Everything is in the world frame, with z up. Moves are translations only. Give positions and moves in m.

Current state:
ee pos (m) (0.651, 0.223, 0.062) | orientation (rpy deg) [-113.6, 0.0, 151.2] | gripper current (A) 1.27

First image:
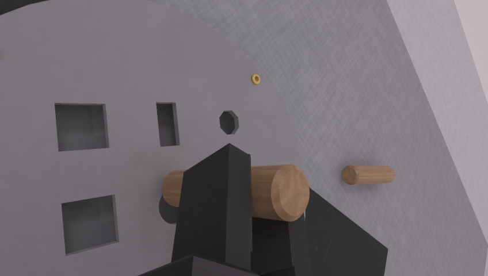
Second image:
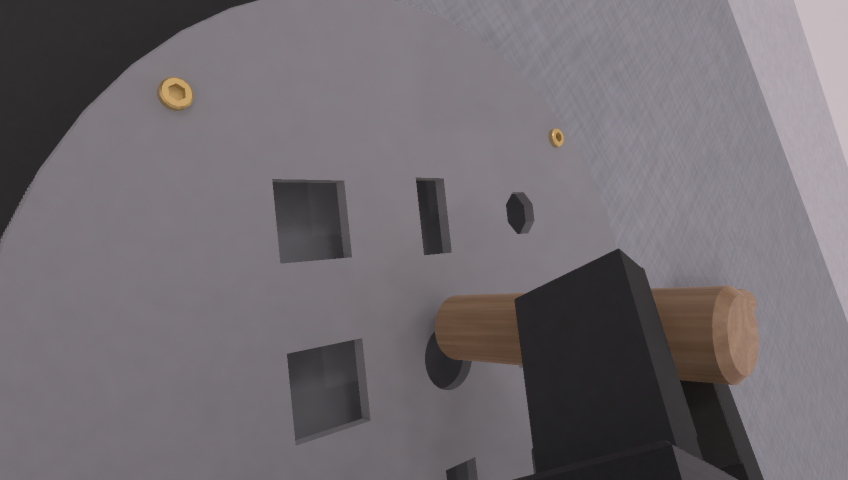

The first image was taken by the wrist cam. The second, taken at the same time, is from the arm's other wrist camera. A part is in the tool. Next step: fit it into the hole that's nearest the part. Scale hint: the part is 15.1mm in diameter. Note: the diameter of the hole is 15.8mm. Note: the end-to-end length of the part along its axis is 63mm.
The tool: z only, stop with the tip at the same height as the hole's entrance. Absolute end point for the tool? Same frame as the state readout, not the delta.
(0.651, 0.223, 0.058)
